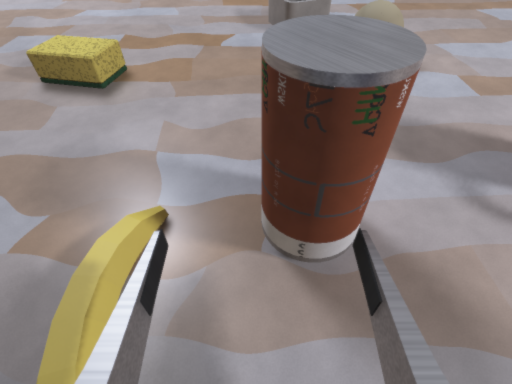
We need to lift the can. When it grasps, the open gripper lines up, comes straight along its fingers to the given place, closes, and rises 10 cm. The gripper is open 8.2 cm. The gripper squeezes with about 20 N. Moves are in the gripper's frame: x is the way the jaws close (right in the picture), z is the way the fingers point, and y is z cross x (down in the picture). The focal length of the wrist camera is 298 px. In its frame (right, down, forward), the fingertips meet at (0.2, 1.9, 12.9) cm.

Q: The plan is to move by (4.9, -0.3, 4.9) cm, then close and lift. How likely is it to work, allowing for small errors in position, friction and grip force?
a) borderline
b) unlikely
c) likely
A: b

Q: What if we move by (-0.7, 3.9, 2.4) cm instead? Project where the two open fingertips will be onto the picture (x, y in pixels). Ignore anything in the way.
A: (177, 242) and (318, 241)

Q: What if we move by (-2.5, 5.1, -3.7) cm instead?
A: (121, 366) and (295, 367)

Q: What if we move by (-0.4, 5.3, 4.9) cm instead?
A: (193, 223) and (315, 222)

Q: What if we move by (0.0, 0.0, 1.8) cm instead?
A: (173, 206) and (346, 205)

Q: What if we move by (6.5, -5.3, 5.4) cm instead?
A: (315, 61) and (508, 59)

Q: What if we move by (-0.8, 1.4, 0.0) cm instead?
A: (156, 254) and (332, 254)

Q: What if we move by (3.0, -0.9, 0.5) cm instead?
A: (234, 214) and (429, 213)
